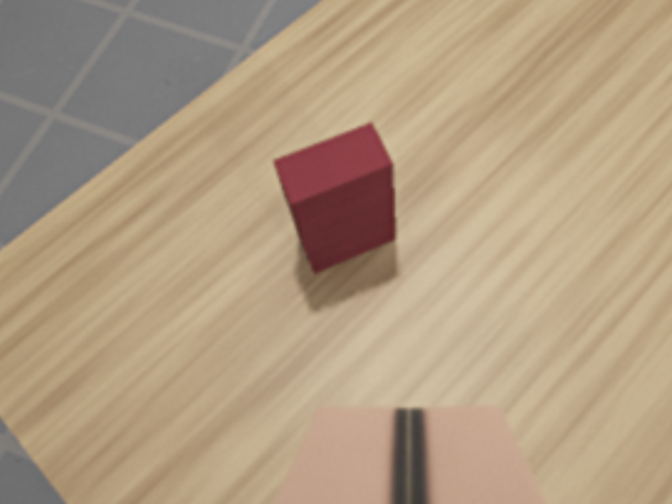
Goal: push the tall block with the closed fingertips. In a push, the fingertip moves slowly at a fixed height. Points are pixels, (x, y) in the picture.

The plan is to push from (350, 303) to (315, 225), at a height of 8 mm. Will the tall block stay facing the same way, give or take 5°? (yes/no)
no

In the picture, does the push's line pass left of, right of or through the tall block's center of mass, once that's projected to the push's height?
Left of it

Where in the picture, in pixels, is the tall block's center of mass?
(340, 203)

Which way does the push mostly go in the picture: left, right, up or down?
up
